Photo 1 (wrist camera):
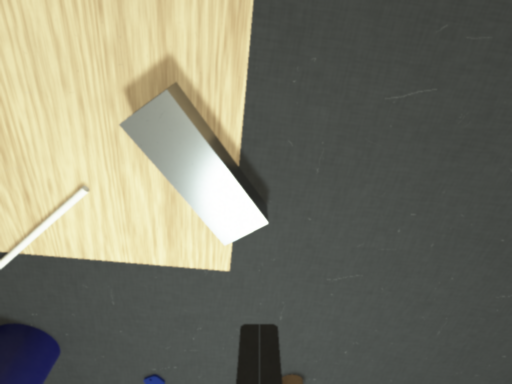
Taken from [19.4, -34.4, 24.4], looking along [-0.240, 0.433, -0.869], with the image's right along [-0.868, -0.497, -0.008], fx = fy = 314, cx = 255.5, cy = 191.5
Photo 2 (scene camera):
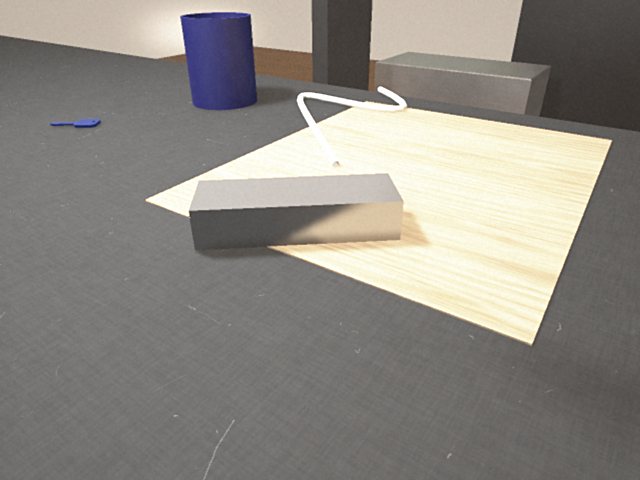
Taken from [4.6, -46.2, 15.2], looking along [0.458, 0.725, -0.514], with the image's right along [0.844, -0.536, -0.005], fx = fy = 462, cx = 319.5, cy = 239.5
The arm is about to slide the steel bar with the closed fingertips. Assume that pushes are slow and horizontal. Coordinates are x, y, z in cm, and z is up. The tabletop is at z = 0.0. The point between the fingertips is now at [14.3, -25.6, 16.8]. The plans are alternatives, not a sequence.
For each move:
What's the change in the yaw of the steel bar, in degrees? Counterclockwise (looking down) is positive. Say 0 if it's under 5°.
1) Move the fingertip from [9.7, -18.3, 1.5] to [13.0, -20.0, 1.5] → 0
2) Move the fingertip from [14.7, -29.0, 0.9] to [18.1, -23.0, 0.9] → 12
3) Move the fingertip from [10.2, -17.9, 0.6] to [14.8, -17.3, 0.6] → -14
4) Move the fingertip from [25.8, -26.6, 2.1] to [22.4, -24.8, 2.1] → 0
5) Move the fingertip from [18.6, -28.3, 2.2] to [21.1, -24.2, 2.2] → 22
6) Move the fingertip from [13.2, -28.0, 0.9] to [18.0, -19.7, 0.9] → -43
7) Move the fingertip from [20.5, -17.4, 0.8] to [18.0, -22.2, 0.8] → 0
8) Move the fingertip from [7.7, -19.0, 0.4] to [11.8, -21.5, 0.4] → 0
